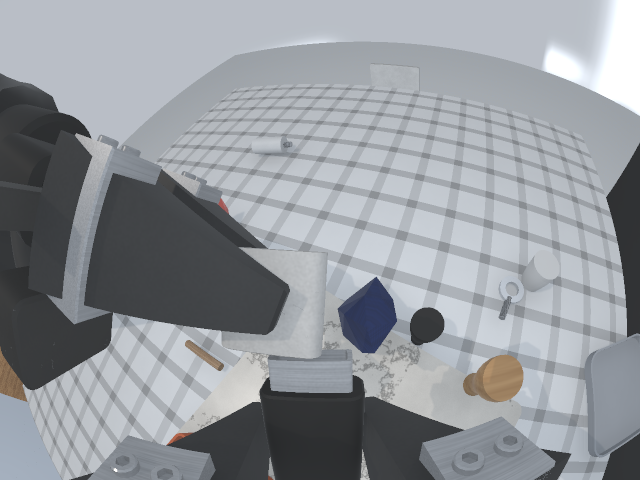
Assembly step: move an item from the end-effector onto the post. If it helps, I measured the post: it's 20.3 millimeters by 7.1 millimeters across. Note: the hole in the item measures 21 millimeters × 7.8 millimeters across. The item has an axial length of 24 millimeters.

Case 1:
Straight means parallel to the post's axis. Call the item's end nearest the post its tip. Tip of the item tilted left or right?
Left
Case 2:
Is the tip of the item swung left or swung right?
It's swung left.
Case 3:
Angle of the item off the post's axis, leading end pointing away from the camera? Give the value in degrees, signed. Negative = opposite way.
0
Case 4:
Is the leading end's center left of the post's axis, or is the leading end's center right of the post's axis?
Left
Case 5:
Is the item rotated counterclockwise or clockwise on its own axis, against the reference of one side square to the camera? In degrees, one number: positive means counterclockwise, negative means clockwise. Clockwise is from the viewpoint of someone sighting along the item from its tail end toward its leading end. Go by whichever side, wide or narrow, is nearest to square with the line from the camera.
-13
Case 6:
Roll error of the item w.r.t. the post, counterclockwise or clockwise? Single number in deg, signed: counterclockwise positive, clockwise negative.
+2
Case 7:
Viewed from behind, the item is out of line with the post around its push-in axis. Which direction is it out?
Counterclockwise
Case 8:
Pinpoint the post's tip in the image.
(310, 355)
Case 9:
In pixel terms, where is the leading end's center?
(272, 346)
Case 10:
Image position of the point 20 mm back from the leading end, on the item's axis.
(274, 266)
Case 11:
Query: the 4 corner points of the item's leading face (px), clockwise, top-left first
(217, 347), (234, 333), (322, 343), (320, 360)
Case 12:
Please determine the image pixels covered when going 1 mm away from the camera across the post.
1.7
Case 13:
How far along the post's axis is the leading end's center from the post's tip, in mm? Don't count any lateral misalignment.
2.1 mm
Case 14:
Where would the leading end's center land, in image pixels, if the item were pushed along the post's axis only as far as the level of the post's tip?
(272, 354)
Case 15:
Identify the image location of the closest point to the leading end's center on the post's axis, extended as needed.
(310, 347)
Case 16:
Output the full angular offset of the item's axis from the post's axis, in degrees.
5°
